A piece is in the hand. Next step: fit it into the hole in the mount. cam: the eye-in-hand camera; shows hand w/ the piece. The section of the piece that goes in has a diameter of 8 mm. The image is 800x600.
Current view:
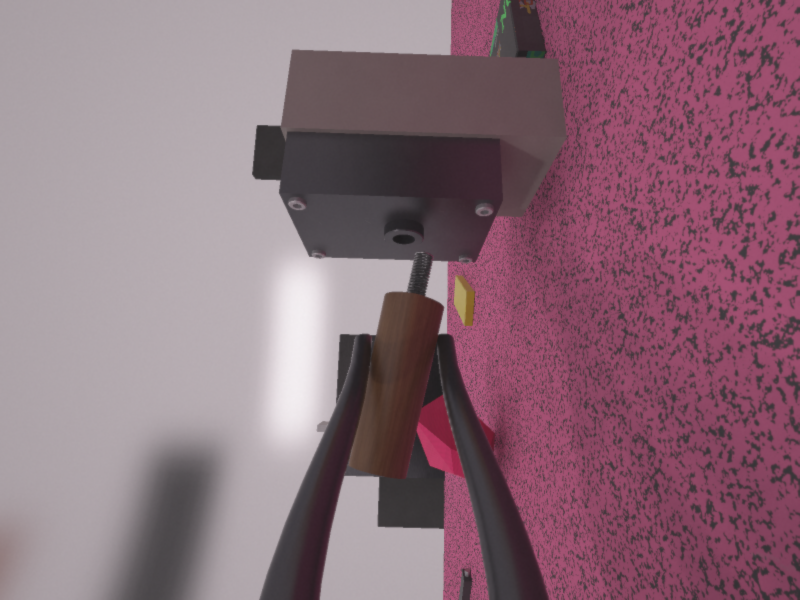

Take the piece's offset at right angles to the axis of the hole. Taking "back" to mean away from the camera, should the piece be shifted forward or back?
forward

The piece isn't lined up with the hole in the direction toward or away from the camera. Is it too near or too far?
Too far

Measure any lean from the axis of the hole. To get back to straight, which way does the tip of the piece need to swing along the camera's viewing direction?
Away from the camera

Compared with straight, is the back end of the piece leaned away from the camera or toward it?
Away from the camera

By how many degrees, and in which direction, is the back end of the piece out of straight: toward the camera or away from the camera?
2.1°, away from the camera

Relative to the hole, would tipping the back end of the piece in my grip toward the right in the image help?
Yes

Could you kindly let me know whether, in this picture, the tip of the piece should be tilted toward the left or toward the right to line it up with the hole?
The tip should be tilted toward the left.

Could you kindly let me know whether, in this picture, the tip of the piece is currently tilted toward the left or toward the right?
The tip is tilted toward the right.

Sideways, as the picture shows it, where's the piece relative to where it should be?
Too far right
